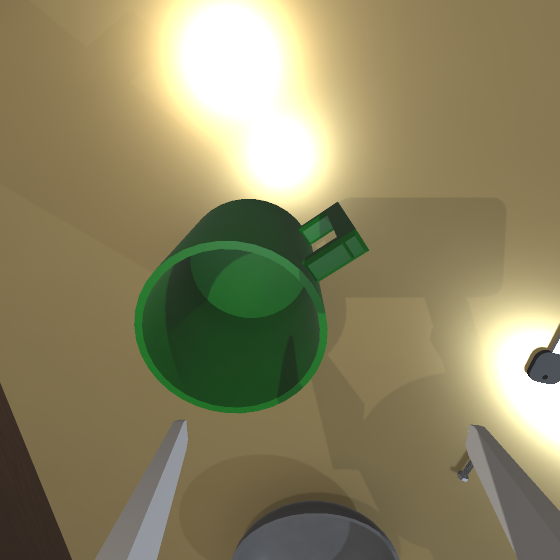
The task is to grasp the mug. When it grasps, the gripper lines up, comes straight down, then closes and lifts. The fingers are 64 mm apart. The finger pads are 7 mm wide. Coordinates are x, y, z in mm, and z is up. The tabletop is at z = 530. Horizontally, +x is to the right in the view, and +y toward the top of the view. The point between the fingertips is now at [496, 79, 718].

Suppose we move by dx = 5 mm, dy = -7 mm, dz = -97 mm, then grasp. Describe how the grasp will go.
It's held firmly, and lifts cleanly.

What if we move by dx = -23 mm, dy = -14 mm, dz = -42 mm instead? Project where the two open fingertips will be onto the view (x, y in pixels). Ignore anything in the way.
[151, 376] and [341, 379]

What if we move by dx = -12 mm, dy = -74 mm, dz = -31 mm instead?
[188, 533] and [364, 537]

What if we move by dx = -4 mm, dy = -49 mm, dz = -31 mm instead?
[208, 481] and [395, 484]

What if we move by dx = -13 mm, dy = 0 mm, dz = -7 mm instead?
[140, 409] and [401, 413]
